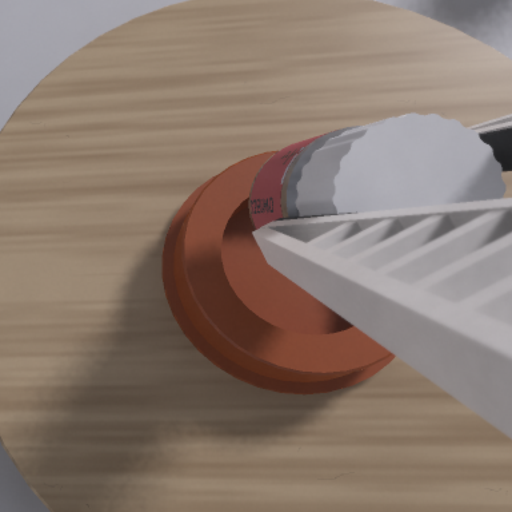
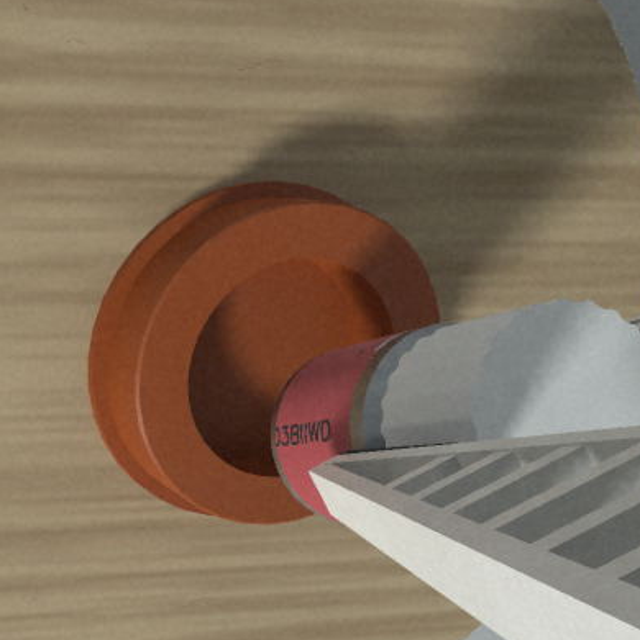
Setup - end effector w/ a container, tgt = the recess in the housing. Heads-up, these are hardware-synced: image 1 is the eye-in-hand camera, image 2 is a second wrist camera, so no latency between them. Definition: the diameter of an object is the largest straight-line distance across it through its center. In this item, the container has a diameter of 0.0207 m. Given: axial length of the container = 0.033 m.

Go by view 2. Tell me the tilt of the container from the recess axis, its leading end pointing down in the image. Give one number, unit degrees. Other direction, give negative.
+18
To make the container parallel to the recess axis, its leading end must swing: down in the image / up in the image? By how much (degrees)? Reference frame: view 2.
Up, 18 degrees
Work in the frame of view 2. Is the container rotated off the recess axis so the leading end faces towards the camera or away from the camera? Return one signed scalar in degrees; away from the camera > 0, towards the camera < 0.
+8
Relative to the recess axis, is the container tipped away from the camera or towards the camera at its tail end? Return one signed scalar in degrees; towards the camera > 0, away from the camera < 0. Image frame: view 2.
+8
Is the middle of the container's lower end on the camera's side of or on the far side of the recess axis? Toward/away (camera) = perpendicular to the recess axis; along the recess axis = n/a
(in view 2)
Far side
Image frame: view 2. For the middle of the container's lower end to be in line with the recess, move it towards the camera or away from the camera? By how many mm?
Towards, 4 mm
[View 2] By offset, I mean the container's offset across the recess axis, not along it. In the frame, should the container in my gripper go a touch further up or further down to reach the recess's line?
up
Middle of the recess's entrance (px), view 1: (304, 255)
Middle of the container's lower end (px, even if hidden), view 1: (309, 203)
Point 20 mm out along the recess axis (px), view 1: (349, 216)
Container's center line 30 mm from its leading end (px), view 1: (405, 195)
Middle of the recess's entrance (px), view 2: (292, 370)
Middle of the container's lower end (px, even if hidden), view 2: (342, 437)
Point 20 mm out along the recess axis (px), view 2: (397, 407)
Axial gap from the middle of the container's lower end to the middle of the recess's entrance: 10 mm
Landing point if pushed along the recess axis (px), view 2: (296, 417)
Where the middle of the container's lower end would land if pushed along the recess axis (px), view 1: (290, 223)
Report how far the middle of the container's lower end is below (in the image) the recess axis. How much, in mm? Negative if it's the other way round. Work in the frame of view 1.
-6
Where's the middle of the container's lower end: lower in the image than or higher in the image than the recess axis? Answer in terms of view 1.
Higher
